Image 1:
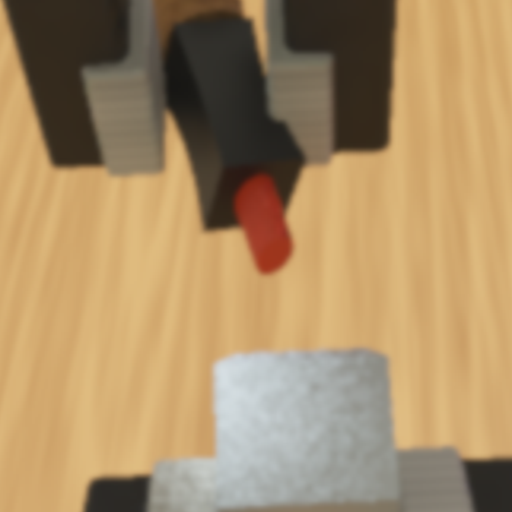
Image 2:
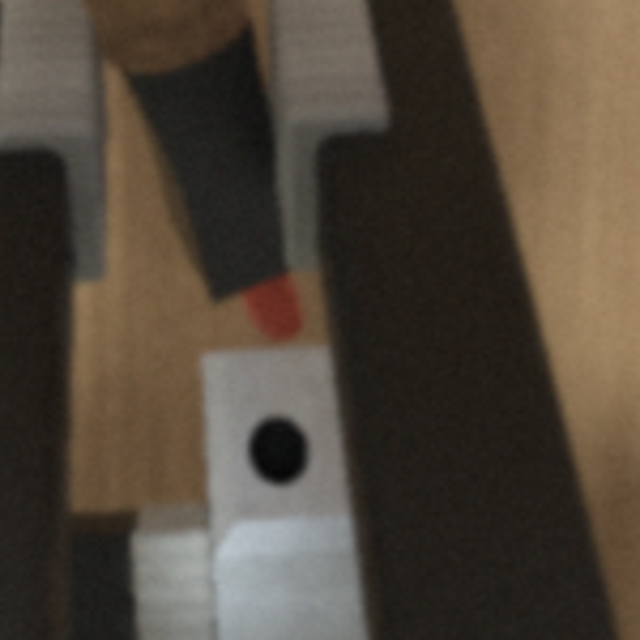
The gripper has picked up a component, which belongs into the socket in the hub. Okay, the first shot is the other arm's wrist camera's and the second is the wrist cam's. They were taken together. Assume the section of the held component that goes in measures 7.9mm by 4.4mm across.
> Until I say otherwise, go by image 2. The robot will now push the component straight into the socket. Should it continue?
Not yet. Tilt the component's rear end 15 degrees right, pivoting on its leading end. Twist it 15 degrees clockwise, as seen from its rear end. Then guide it straight in.
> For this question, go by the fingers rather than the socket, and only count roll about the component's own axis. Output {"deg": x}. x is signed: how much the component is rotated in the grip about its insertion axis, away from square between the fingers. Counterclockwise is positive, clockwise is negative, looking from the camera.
{"deg": 15}
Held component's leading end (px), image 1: (275, 256)
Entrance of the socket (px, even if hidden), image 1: (280, 387)
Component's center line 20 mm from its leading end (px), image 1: (227, 121)
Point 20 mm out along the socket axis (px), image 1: (273, 229)
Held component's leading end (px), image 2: (276, 313)
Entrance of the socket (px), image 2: (278, 450)
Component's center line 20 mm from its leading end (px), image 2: (208, 127)
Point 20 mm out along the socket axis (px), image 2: (275, 279)
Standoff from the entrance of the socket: 16.3 mm
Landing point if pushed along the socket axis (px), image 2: (279, 451)
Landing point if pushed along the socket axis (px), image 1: (280, 386)
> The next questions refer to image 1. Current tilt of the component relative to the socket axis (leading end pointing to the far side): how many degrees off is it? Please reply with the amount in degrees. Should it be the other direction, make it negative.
-1
